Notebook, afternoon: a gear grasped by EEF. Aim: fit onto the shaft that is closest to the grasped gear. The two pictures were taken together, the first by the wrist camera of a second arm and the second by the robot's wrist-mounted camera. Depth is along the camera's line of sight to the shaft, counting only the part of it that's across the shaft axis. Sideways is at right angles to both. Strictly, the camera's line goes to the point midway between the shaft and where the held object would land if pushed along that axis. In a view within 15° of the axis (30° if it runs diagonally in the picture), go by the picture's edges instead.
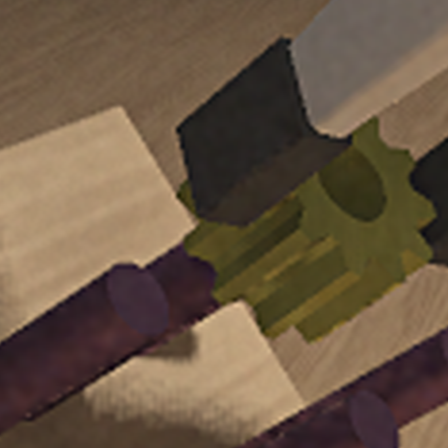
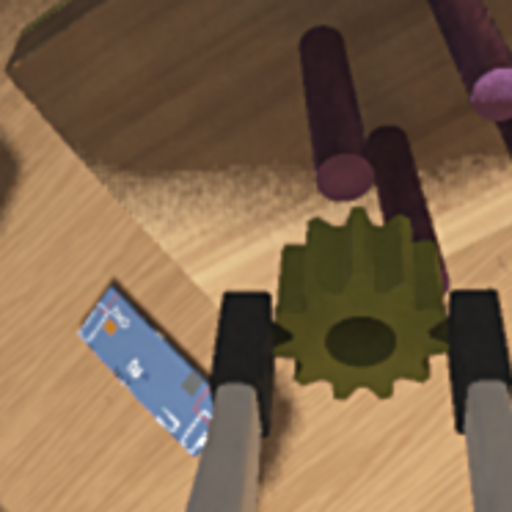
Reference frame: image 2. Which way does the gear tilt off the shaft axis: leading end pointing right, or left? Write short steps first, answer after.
Leading end at [360, 272]
10 mm back along its center line: [360, 313]
If it were straight, that would be at [367, 313]
The difference has a component of 7.0 px left
At about 6.31 px/mm, that's 7.0 / 6.31 = 1.1 mm
Its tail end leans asin(1.1 / 10) = 6° that way, so its leading end points right
Answer: Right

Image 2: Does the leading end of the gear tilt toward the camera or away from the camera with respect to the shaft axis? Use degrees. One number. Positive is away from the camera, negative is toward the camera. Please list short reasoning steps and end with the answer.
If it were straight, the gear would be seen about 41° from end-on
It's seen about 40° from end-on
Its tail end leans 41 - 40 = 1° toward the camera, so its leading end points away from the camera
Answer: 1

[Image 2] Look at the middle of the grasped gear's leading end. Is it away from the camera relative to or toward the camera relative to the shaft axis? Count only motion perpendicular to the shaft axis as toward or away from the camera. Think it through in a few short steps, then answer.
Image 2: leading end at [360, 272], shaft at [344, 178]
Image 1: leading end at [265, 245], shaft at [138, 298]
Let g be the gap along the axis, d the offset away from image 2's camera, and s the offset to the right in image 2
s ≈ -0.3 mm
In image 2 it looks 15.9 mm out along the axis: 0.57 g + 0.82 d = 15.9
In image 1 it looks 16.7 mm out along the axis: 0.79 g - 0.26 d + 0.55 s = 16.7
Solving: g = 22.6 mm, d = 3.7 mm
Answer: Away
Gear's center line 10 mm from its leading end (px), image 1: [316, 206]
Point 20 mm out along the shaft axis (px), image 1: [244, 229]
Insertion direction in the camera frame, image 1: [-0.74, 0.40, 0.54]
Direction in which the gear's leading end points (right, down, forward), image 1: [-0.66, 0.41, 0.63]
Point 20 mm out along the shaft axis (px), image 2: [357, 246]
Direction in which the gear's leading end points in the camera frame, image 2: [-0.08, -0.60, 0.80]
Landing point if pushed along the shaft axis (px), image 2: [345, 194]
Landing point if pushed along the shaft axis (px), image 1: [144, 323]

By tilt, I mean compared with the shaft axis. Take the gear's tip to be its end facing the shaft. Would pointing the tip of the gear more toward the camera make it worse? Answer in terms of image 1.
No
